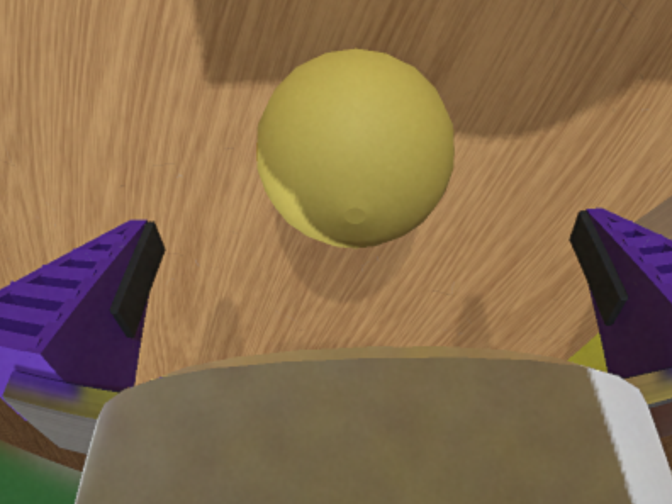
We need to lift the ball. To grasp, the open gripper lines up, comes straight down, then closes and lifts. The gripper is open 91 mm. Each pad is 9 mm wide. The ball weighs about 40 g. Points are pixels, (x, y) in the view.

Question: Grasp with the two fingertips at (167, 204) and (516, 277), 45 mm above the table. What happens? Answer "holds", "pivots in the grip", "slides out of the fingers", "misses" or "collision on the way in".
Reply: slides out of the fingers
